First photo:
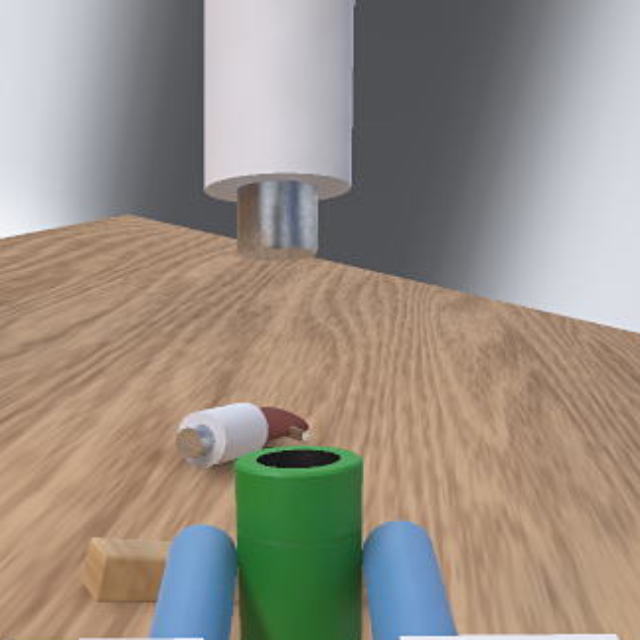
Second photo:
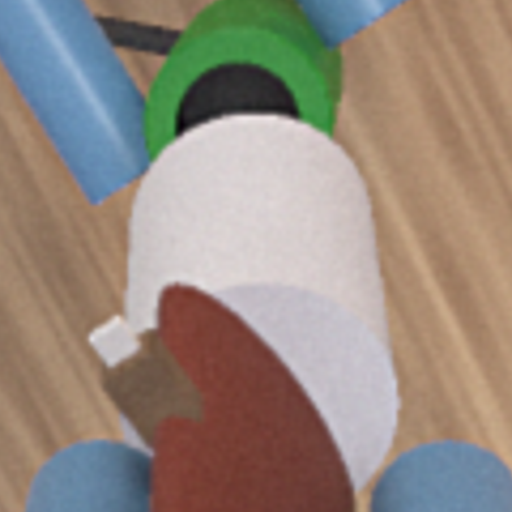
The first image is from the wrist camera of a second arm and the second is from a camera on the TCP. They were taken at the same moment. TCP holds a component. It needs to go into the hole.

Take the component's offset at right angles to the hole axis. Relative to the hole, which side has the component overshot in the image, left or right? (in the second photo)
Right

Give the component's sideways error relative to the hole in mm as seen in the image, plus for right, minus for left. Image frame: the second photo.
+2.7 mm

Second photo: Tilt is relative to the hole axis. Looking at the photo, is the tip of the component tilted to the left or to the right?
To the left.

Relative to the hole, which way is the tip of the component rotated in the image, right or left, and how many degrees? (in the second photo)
Left, 5 degrees

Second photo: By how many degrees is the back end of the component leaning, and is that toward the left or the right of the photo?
5°, toward the right.

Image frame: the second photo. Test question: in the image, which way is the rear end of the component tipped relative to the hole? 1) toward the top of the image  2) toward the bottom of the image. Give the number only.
2
